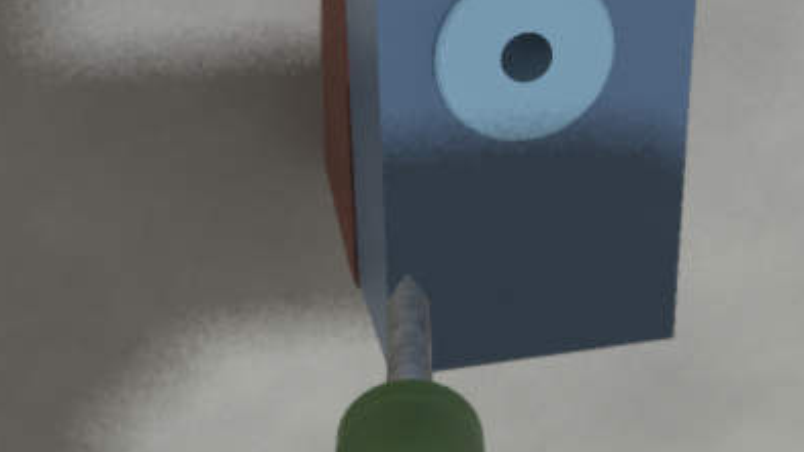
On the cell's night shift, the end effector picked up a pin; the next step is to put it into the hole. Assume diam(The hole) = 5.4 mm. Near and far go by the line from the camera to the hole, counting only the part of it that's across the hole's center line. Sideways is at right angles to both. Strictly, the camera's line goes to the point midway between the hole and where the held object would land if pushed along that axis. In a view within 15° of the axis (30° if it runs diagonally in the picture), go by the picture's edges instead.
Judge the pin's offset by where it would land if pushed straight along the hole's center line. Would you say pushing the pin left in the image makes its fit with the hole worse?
Yes
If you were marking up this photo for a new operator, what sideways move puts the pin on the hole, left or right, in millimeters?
Right, 20 mm
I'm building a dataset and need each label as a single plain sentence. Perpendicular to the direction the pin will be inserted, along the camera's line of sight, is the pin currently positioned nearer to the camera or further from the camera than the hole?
It is positioned further from the camera.
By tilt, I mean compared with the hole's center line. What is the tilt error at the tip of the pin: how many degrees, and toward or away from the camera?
6° away from the camera
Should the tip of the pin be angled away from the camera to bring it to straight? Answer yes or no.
no
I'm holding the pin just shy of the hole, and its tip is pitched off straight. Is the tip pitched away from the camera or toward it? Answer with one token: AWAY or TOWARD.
AWAY
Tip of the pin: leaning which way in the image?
Right
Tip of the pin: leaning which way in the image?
Right
